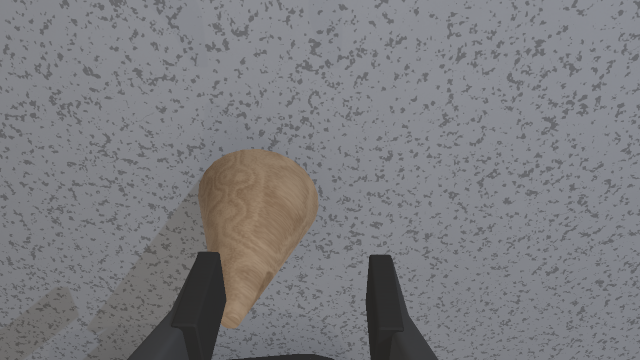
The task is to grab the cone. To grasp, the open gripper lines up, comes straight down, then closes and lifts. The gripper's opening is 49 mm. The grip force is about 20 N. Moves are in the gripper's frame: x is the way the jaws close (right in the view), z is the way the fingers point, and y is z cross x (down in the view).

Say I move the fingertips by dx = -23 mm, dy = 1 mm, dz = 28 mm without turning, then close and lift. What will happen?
The fingers miss it, and close on air.
